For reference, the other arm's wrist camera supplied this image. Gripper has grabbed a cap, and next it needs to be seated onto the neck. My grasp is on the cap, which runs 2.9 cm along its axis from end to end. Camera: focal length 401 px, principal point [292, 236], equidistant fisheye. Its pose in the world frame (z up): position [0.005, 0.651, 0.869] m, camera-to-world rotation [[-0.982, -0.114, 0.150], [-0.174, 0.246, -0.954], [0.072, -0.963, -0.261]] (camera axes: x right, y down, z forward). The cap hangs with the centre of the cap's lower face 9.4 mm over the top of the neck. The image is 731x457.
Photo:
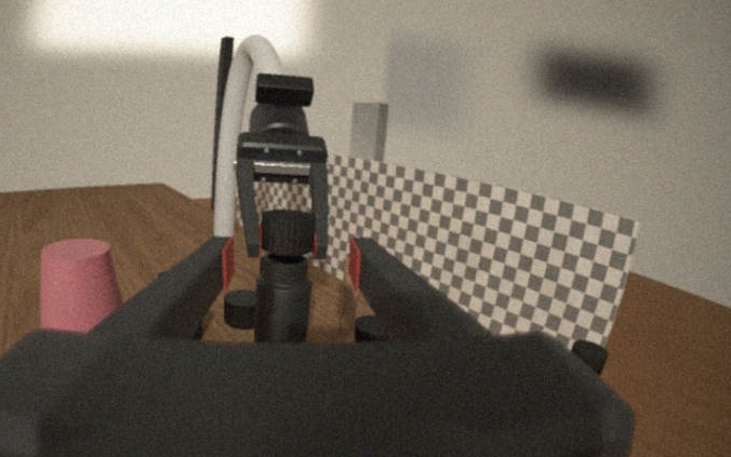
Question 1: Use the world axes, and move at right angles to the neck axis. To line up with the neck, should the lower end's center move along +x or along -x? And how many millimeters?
0.0 mm
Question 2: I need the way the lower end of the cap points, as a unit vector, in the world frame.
[0.00, 0.00, -1.00]
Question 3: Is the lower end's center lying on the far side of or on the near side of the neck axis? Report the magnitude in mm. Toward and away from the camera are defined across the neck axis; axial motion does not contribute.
Unclear from this view: probably between 9.0 mm to the near side and 4.0 mm to the far side. A closer look or another angle would help.
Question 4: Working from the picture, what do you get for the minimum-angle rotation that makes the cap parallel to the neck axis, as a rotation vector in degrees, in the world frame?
[0, 0, 0]
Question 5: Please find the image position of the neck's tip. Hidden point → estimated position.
[285, 258]
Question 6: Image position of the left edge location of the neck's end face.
[263, 256]
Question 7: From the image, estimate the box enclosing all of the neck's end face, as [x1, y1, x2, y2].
[264, 251, 307, 265]
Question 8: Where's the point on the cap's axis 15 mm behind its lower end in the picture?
[287, 230]
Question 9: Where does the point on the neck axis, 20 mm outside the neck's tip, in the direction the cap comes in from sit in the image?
[287, 235]
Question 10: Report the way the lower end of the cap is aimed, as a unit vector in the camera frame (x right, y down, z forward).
[-0.07, 0.96, 0.26]
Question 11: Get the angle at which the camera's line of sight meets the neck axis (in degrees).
72
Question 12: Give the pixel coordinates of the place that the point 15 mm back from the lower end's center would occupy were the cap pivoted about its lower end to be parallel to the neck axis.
[287, 230]
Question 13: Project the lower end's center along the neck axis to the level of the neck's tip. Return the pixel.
[285, 258]
